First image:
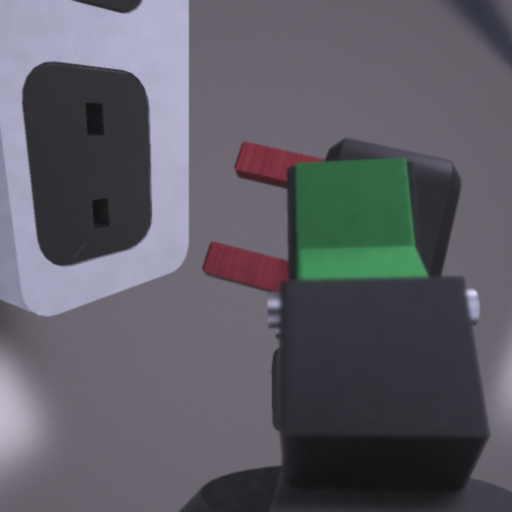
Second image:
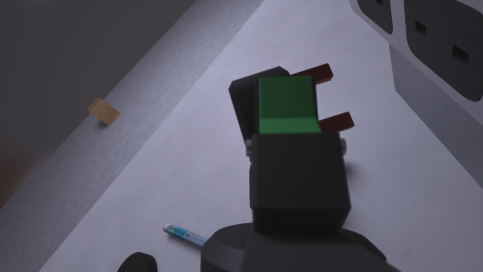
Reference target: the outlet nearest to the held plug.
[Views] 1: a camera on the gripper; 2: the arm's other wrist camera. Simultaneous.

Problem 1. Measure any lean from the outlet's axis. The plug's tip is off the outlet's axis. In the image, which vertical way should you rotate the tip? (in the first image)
Down

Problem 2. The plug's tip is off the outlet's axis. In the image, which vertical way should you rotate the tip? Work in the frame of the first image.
Down

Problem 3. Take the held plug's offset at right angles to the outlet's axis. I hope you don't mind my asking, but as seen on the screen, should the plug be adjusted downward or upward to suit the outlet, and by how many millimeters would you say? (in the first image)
Upward, 4.0 mm

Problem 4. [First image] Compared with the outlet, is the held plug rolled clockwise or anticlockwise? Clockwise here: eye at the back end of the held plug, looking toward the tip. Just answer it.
clockwise

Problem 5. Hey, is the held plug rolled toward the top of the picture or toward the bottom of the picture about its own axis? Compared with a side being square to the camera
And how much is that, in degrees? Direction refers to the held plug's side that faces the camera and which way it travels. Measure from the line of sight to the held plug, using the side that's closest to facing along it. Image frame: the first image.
up, 18°

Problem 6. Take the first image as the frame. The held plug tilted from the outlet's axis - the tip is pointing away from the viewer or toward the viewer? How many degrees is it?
toward, 20°

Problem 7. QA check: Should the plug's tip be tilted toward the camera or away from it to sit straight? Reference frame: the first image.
The tip should be tilted 20° away from the camera.
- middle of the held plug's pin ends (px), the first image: x=223, y=207
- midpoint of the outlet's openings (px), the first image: x=98, y=168
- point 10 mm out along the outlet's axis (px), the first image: x=128, y=172
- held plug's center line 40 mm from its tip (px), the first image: x=420, y=256
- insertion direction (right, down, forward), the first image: [-0.85, -0.22, 0.48]
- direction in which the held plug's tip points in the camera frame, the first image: [-0.96, -0.26, 0.15]
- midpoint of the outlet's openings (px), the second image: x=438, y=40
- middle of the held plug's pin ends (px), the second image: x=340, y=94
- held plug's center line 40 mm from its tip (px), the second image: x=246, y=124
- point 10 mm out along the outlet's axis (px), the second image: x=408, y=54
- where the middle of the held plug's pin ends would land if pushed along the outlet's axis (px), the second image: x=446, y=46
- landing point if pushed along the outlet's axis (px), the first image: x=98, y=185

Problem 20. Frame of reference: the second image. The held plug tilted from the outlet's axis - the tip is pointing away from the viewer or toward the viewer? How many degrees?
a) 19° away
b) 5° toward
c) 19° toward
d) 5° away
a

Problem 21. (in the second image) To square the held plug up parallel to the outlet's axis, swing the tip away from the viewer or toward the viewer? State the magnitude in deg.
toward, 19°
